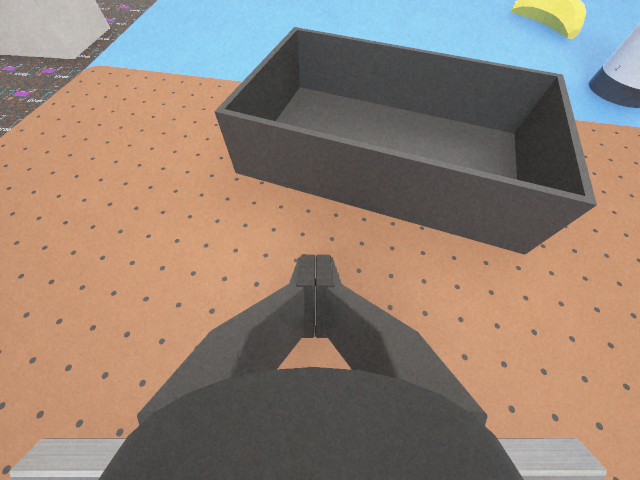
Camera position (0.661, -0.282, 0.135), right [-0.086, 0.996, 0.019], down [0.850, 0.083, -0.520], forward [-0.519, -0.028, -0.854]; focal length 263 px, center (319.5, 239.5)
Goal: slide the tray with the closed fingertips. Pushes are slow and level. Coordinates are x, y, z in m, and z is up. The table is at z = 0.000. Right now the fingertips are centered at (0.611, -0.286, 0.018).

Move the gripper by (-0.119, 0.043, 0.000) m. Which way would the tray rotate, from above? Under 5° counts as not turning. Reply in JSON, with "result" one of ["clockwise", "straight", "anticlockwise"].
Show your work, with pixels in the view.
The push goes from (315, 276) to (391, 128).
In the view, it goes mostly up.
The center of mass is at (391, 134).
The push's line passes through the center of mass.
Pushing up, through the center of mass, slides it with almost no turn.
Answer: {"result": "straight"}

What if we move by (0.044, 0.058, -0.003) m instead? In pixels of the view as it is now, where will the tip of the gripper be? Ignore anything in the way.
(449, 394)

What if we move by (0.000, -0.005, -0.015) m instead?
(305, 287)

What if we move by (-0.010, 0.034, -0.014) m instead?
(378, 275)
